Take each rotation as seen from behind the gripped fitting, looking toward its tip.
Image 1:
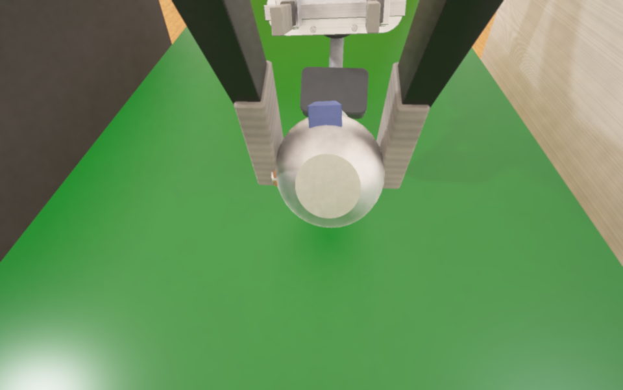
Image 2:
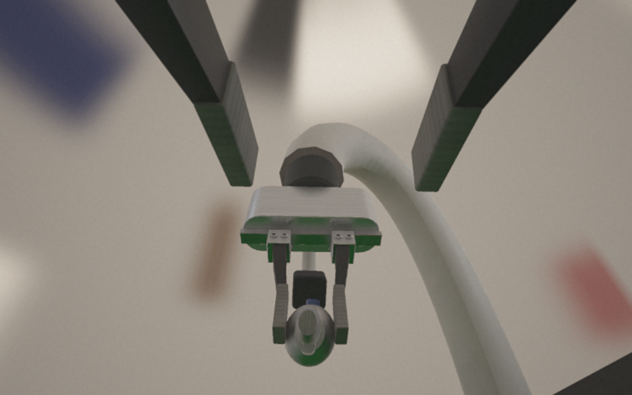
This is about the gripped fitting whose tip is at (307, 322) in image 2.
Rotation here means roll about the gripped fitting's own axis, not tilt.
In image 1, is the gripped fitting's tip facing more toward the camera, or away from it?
away

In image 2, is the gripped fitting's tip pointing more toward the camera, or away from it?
toward

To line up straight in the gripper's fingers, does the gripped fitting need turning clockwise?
yes

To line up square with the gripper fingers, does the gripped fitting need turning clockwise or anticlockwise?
clockwise
